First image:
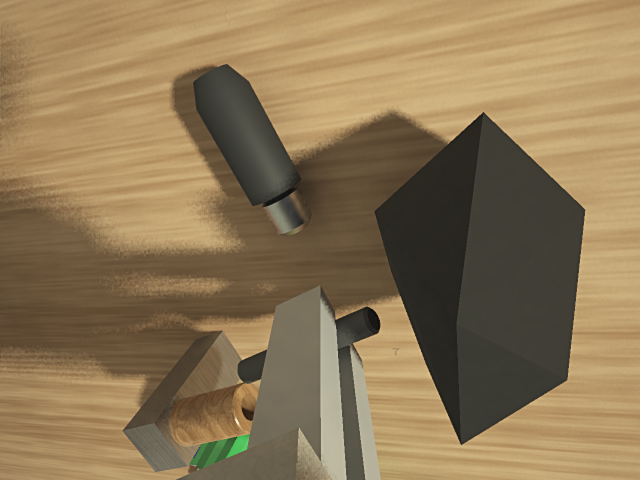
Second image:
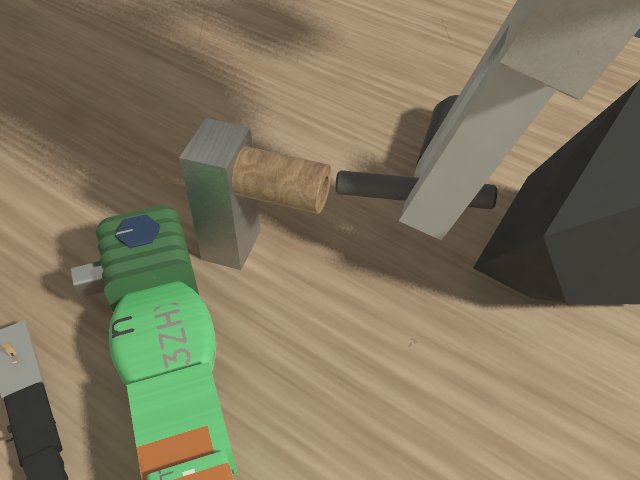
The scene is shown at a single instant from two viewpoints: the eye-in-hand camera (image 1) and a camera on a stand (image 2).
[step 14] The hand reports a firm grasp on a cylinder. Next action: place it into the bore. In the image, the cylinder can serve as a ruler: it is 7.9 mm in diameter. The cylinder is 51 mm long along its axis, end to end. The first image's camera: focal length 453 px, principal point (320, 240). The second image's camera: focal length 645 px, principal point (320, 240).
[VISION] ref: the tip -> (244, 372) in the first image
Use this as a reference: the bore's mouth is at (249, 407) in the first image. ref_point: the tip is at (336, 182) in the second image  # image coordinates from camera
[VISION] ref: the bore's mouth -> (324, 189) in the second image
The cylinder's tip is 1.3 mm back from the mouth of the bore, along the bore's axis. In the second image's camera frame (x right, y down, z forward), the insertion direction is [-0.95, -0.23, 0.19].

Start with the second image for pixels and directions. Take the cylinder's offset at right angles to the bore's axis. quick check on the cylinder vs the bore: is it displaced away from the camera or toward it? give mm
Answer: away from the camera, 10.5 mm

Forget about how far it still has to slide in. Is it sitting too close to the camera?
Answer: No

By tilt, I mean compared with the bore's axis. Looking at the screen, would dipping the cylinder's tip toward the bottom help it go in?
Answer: No

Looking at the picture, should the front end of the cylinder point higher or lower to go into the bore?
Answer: higher

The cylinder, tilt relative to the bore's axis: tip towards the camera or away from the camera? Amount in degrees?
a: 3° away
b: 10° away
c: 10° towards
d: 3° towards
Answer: d

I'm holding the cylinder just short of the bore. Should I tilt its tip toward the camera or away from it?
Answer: Away from the camera.
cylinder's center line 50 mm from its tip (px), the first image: (371, 320)
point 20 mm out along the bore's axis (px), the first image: (301, 394)
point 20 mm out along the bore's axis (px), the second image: (386, 203)
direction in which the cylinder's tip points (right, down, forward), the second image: [-0.98, -0.11, 0.14]
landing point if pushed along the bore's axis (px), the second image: (332, 181)
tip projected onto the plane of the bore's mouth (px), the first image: (241, 373)
